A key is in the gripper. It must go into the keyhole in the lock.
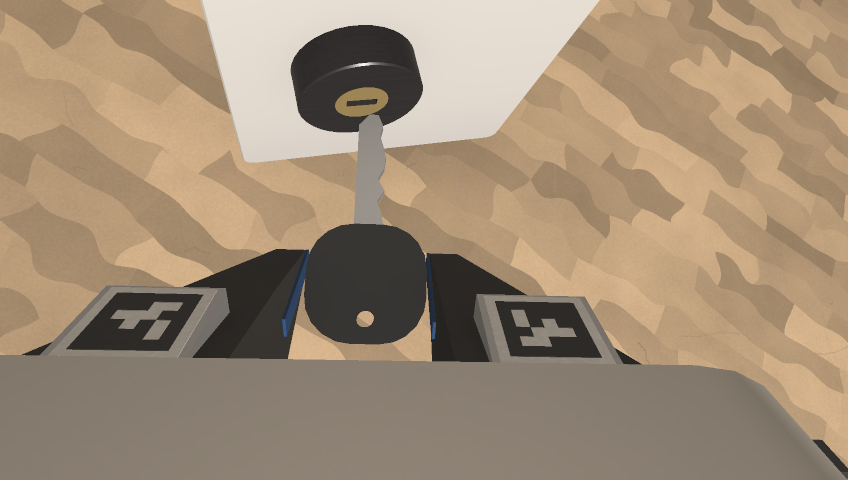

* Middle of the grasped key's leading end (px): (374, 116)
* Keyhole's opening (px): (361, 102)
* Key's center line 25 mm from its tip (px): (370, 210)
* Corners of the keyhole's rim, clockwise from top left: (347, 101), (377, 98), (376, 104), (346, 106)
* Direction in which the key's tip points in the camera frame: [0.01, -0.96, 0.28]
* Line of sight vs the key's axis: 60 degrees
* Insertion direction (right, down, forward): [-0.23, -0.95, 0.22]
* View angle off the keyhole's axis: 60 degrees
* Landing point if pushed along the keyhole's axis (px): (372, 109)
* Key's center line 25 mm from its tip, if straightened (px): (395, 209)
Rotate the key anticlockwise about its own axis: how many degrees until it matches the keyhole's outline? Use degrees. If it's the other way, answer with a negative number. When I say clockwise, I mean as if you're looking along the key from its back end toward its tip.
-10
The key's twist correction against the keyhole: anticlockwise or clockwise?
The twist correction is clockwise.
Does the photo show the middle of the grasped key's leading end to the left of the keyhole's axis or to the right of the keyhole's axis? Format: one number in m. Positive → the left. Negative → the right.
-0.0022
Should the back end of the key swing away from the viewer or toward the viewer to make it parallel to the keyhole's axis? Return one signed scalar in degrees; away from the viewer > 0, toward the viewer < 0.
3
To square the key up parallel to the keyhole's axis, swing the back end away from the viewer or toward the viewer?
Away
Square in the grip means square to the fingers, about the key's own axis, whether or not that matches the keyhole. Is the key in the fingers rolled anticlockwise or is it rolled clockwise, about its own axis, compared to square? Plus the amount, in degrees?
0 degrees
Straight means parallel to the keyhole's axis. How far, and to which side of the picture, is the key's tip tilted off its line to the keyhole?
14° to the right
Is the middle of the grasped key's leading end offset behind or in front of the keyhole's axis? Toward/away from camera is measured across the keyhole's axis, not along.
Behind
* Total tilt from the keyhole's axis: 14 degrees
